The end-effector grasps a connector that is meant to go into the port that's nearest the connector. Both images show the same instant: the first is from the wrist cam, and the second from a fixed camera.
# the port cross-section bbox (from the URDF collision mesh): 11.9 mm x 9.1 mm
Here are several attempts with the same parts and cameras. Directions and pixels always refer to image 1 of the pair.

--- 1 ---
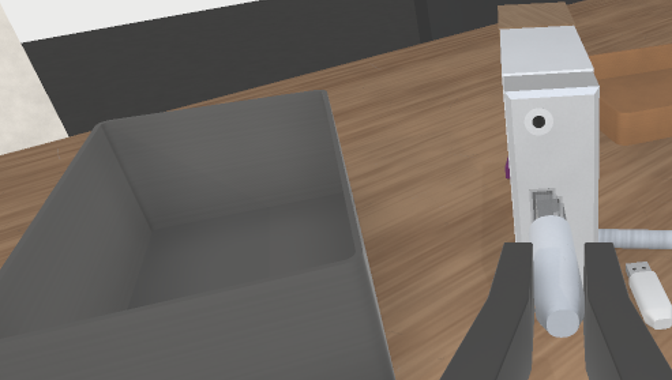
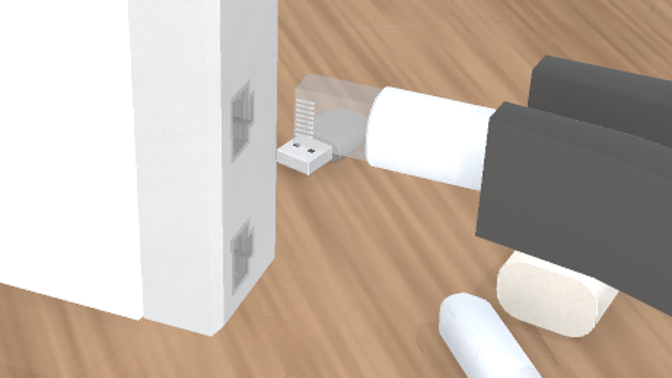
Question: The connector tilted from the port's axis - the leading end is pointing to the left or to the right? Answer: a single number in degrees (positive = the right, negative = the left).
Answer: 0
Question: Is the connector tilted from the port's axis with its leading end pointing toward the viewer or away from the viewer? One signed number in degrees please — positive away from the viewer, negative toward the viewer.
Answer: 0
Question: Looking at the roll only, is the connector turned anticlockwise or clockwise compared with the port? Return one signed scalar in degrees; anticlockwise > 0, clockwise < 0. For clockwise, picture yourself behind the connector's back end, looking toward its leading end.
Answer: -2
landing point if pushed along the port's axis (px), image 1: x=543, y=192

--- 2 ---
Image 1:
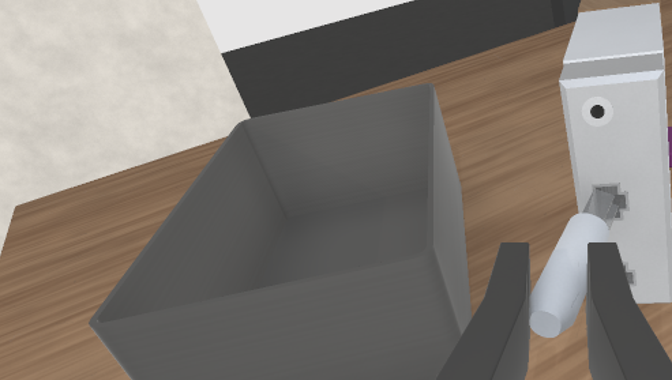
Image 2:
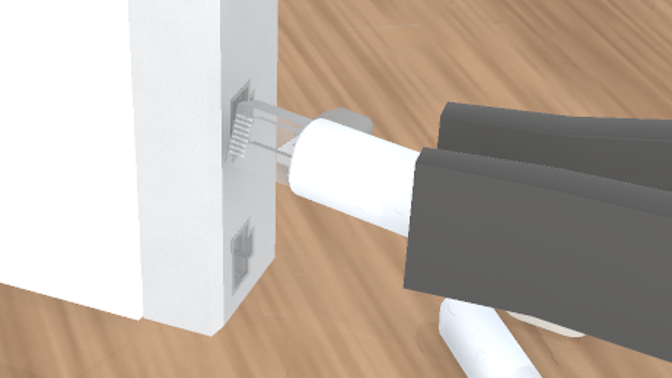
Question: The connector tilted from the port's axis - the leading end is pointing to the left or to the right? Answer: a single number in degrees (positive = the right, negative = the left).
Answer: 11
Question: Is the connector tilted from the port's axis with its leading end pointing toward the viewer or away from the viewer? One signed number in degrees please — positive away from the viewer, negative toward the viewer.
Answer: -3
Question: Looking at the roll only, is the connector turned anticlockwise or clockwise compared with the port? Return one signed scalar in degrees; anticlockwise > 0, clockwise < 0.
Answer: -20
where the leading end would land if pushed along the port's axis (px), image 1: x=600, y=204

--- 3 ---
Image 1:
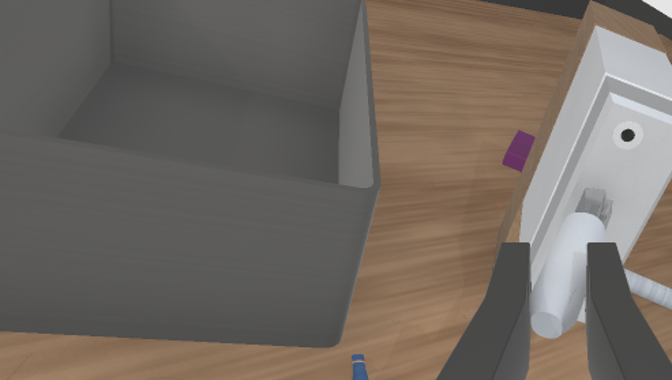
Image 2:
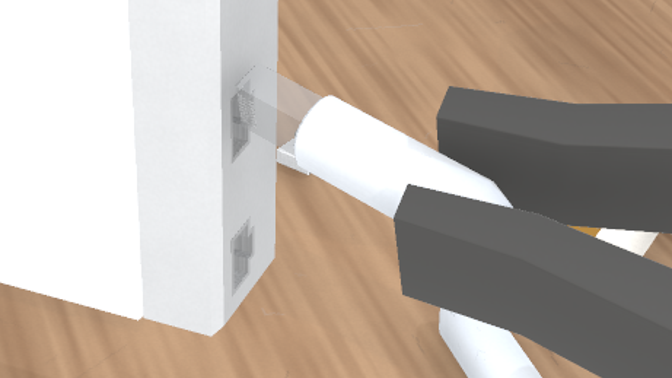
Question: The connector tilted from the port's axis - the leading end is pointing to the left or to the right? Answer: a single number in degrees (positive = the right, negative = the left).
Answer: 16
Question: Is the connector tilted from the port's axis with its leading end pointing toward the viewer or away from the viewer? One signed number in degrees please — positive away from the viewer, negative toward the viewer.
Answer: -2
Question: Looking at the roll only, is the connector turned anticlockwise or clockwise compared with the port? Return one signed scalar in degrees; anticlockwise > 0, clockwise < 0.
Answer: 21
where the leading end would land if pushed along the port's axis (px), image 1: x=595, y=201
